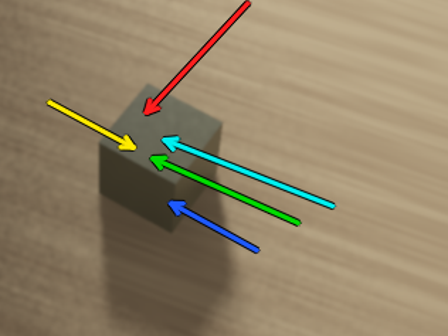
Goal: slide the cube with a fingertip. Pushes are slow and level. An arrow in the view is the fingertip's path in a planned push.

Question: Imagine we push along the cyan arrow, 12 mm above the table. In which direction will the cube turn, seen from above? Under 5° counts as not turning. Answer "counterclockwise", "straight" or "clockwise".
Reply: counterclockwise
